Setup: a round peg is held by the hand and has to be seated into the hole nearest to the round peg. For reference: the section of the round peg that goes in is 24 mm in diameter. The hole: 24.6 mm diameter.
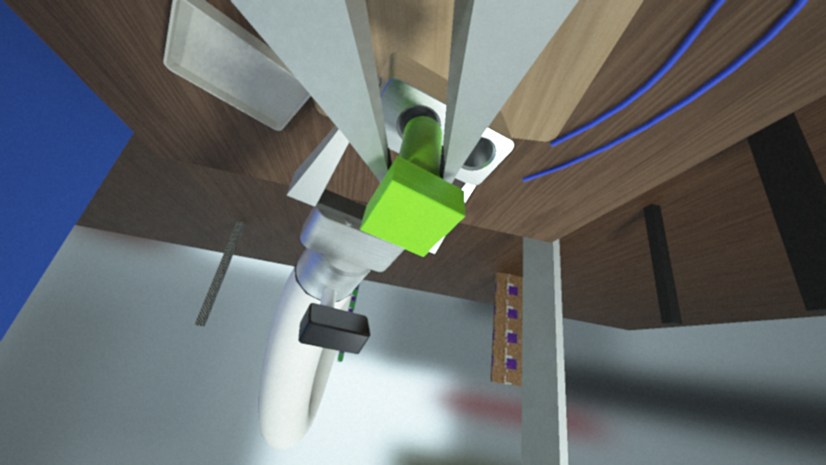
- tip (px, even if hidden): (423, 132)
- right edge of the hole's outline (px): (438, 124)
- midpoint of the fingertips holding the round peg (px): (416, 182)
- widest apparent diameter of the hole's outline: 39 px
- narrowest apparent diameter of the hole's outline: 35 px
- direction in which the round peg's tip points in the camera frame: [0.10, -0.74, 0.67]
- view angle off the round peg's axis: 30°
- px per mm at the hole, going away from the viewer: 1.4
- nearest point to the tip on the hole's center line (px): (418, 130)
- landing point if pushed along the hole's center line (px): (423, 129)
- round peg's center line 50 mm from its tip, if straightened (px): (427, 186)

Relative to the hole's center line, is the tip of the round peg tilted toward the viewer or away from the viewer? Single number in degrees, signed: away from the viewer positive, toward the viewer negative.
3

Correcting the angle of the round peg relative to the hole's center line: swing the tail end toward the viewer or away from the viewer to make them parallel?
away

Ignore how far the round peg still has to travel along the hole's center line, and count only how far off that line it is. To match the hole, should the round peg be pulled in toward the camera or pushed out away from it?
Pulled in

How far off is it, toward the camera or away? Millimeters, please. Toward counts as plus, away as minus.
-2.1 mm
